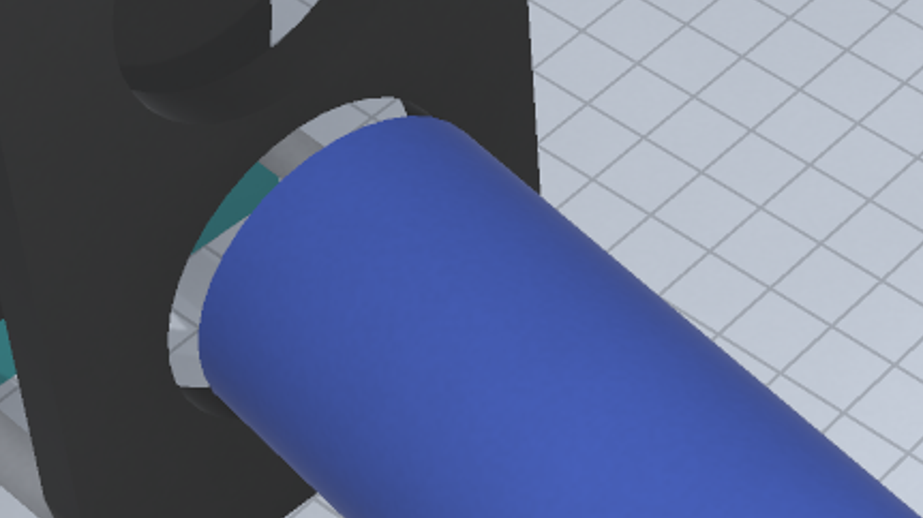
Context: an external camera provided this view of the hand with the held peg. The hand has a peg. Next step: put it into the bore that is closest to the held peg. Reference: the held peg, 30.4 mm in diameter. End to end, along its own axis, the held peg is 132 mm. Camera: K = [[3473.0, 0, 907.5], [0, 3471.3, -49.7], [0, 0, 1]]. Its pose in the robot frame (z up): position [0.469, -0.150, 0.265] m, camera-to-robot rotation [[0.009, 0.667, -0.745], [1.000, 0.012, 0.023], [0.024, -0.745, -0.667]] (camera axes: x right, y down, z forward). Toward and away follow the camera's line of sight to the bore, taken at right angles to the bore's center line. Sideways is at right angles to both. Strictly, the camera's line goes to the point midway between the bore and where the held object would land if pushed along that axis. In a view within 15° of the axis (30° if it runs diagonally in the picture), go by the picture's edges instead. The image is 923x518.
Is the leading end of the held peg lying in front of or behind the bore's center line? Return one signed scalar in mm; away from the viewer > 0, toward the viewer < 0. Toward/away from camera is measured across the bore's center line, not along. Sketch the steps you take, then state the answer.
Tip at [347, 267], bore at [314, 259]
Gap along the axis ≈ 4.3 mm
Pushed straight in, it lands at [313, 242]
Its miss has a component of 11.4 px toward the viewer
Scale that way ≈ 6.53 px/mm
Offset = 11.4 / 6.53 = 1.7 mm
Answer: -1.7

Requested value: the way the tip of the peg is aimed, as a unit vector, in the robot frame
[-0.73, -0.68, 0.00]

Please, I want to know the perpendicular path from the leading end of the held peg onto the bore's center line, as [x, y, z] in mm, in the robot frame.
[0.1, -0.1, -2.1]

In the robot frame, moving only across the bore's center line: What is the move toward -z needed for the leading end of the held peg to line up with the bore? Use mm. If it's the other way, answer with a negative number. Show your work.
Move toward the bottom of the picture ≈ 1.1 mm, along [0.65, -0.59, -0.49]
Move away from the viewer ≈ 1.7 mm, along [-0.36, 0.33, -0.87]
z: 1.1 × -0.49 + 1.7 × -0.87 = -2.0 mm
Answer: 2.0

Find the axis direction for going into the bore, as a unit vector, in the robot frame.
[-0.67, -0.74, 0.00]

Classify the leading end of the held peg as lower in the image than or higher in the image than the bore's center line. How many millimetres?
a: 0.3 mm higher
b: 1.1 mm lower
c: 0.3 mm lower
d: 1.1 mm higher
d

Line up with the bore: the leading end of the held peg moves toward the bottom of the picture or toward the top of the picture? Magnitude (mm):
down, 1.1 mm

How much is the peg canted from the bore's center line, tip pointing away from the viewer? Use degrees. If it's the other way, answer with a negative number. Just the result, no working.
2

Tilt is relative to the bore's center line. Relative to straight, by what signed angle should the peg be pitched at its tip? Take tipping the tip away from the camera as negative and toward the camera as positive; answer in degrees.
+2°

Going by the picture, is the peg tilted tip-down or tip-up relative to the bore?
tip-up

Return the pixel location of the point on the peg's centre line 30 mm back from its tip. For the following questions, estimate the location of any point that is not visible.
[571, 470]

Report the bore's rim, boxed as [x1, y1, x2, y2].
[168, 97, 451, 418]

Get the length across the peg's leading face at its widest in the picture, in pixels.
360 px

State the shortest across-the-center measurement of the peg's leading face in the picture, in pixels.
206 px

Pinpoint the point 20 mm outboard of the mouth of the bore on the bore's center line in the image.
[473, 379]

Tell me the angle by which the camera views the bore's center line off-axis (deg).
56°

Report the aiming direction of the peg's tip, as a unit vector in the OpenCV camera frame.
[-0.69, -0.50, 0.53]

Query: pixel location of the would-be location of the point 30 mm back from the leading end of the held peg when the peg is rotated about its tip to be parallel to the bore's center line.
[594, 452]
